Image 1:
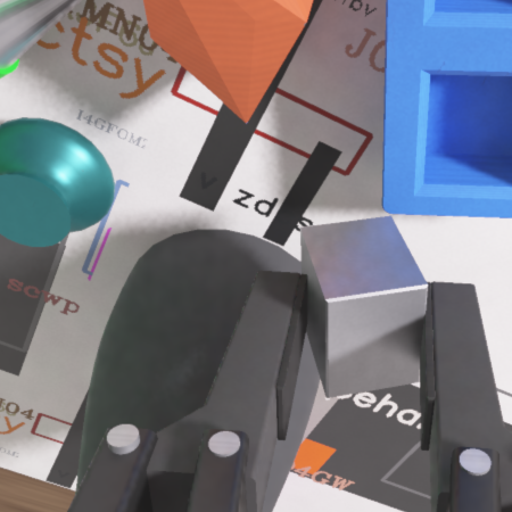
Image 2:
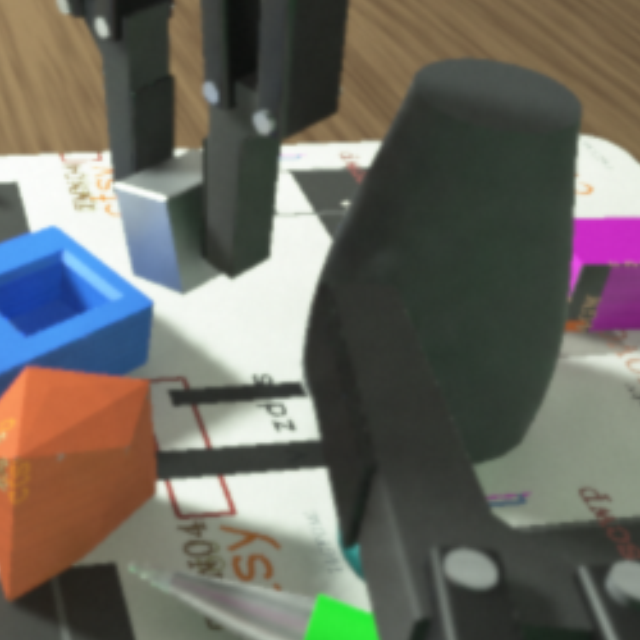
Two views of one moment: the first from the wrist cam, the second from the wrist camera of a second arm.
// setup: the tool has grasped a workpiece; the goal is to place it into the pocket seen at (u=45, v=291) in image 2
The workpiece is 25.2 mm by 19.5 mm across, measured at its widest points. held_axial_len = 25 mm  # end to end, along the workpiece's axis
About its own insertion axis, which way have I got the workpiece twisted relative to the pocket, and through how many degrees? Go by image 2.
Clockwise, through 1.7 degrees.
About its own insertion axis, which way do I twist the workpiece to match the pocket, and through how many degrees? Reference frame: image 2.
Counterclockwise, through 1.7 degrees.
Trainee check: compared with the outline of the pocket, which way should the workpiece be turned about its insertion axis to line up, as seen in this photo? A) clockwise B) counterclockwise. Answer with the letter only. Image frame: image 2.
B
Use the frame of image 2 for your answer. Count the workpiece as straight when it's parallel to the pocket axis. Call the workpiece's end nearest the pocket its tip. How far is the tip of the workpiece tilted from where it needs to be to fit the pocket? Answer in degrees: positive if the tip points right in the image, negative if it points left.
+15.9°
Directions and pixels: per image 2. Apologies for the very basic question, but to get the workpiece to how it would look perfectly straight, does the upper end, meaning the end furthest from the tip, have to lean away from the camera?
No
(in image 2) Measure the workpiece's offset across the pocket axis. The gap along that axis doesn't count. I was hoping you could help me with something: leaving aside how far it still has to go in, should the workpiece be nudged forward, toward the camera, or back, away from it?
back
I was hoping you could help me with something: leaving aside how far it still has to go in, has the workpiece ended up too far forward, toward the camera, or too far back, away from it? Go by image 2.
forward
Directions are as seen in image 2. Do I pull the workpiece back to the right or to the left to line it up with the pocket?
left
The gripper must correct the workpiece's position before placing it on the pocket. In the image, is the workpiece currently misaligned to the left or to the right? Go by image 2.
To the right
